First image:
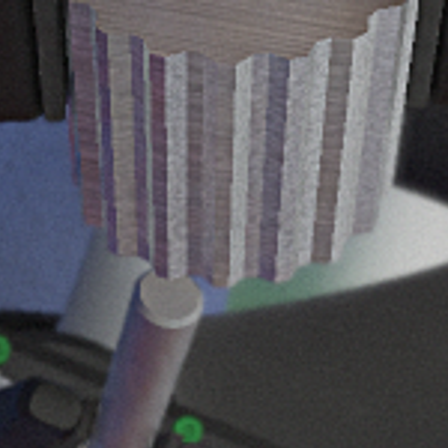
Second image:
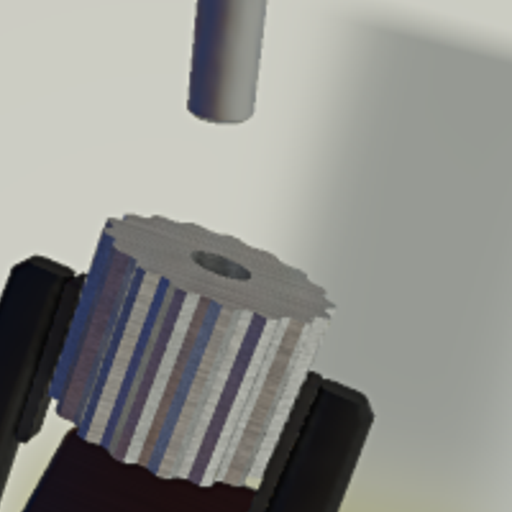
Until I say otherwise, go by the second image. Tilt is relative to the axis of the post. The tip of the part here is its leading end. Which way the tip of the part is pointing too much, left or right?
It points too much to the right.

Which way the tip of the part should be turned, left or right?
It should be turned to the left.

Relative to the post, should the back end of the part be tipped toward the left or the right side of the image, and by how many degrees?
Toward the right side, 14 degrees

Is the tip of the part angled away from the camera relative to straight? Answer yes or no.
yes

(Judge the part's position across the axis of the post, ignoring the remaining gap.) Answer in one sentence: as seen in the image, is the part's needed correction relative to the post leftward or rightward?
Its needed correction is leftward.

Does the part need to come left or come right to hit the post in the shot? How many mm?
Left, 1.6 mm
